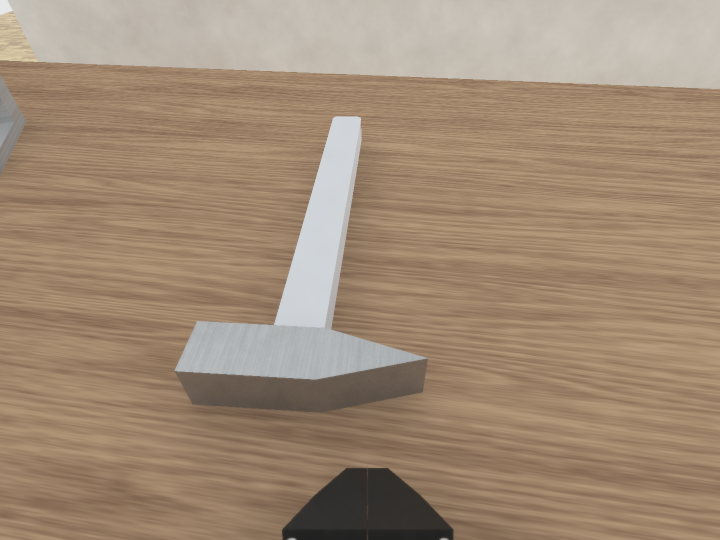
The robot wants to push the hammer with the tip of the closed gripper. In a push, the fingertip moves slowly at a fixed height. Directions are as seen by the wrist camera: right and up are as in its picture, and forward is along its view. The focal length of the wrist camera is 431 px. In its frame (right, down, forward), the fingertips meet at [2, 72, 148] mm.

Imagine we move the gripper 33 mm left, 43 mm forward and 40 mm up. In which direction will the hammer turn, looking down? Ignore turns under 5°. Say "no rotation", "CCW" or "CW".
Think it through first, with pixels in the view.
The push goes from [367, 479] to [289, 341].
In the view, it goes mostly up.
The center of mass is at [293, 338]. Projected to the push's height, it's at [294, 344].
The push's line passes through the center of mass.
Pushing up, through the center of mass, slides it with almost no turn.
Answer: no rotation
